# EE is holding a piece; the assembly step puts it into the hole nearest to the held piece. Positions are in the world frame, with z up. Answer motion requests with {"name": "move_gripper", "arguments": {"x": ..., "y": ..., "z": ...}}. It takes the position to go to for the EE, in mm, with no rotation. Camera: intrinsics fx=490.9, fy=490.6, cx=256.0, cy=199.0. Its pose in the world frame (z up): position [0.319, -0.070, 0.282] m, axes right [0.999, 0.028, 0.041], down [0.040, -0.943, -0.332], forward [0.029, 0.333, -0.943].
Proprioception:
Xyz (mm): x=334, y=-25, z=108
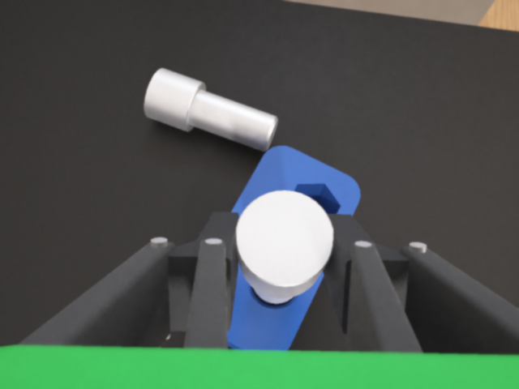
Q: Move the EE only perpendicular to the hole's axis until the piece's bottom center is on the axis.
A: {"name": "move_gripper", "arguments": {"x": 334, "y": -25, "z": 108}}
